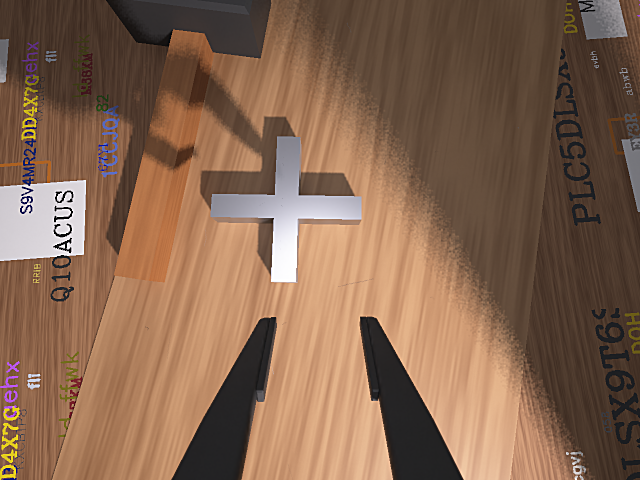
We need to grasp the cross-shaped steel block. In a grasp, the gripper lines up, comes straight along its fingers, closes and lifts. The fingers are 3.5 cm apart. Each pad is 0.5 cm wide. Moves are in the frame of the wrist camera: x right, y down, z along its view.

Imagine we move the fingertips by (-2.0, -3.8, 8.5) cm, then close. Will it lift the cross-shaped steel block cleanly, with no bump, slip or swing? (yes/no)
yes

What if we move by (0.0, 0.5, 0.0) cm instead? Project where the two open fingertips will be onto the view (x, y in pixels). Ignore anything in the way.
(276, 334) and (359, 333)

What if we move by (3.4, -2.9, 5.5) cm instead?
(347, 249) and (408, 249)
